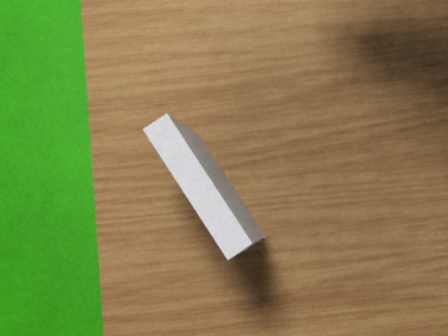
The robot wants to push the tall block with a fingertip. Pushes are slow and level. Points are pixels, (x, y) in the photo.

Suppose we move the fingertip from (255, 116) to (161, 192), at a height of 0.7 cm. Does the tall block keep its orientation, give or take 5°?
No.
